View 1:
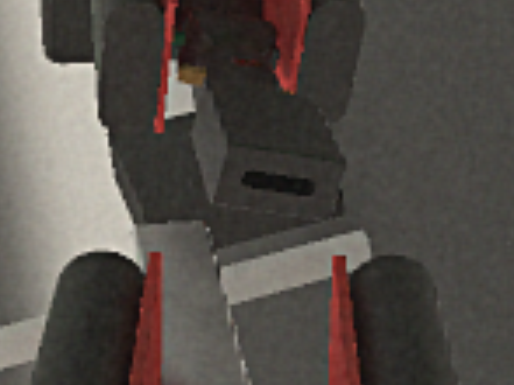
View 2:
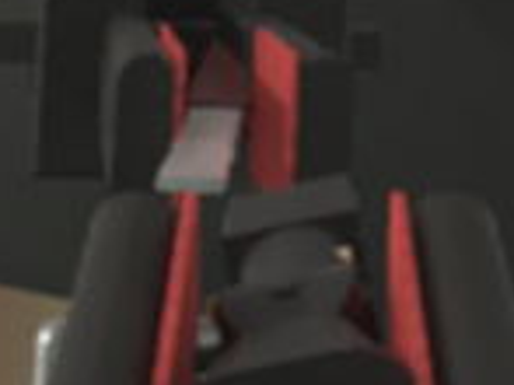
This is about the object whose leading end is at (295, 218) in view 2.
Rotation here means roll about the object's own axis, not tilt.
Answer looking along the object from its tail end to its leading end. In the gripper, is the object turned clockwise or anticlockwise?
anticlockwise
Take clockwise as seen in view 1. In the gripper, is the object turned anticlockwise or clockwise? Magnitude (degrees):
12° clockwise
